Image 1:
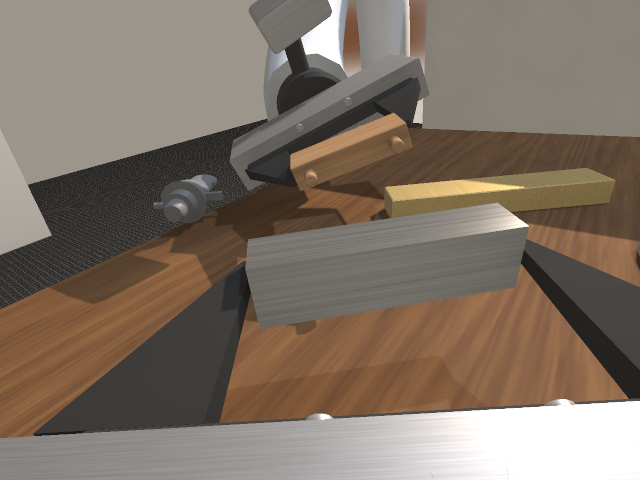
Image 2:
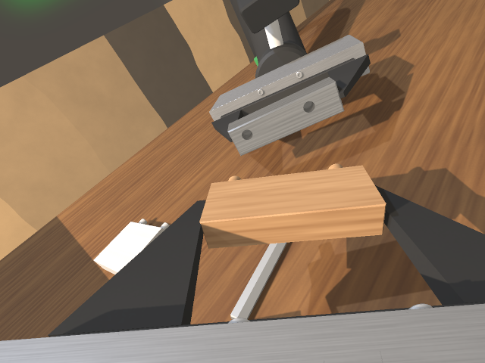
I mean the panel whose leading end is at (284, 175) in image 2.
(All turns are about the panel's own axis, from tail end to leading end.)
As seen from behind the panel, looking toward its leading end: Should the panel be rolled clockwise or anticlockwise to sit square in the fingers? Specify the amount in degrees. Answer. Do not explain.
clockwise, 5°
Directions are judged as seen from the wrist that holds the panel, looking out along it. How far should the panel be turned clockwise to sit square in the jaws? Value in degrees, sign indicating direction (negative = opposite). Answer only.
5
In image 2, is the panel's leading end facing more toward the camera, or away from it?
away
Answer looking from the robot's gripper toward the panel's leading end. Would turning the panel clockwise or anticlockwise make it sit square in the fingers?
clockwise
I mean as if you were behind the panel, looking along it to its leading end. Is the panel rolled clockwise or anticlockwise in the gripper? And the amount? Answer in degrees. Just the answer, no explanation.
anticlockwise, 5°
